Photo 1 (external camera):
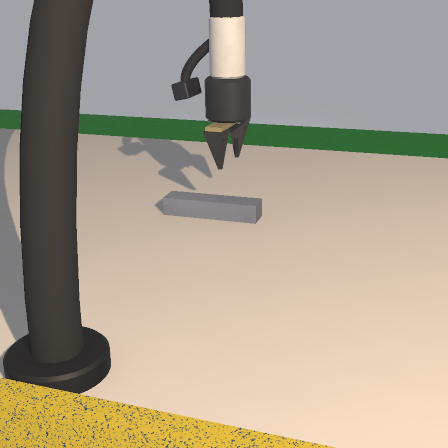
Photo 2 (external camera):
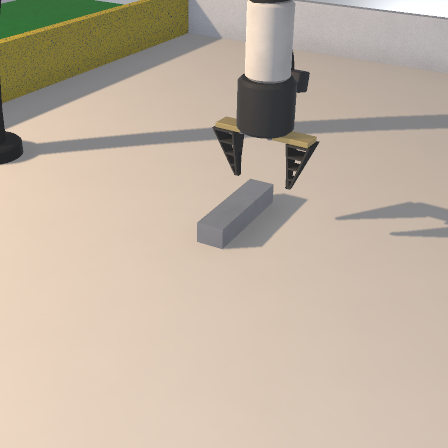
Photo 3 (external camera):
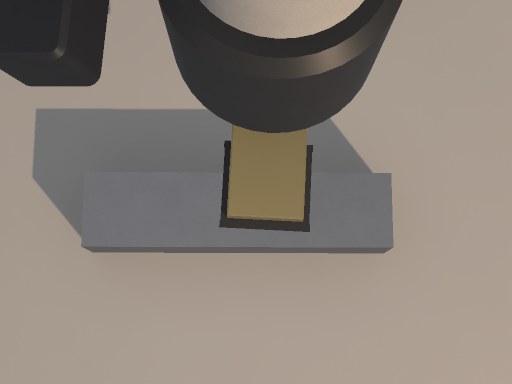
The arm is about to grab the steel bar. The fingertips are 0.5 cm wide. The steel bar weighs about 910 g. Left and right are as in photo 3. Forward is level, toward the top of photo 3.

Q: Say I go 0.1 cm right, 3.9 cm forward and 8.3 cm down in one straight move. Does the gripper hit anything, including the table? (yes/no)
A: yes
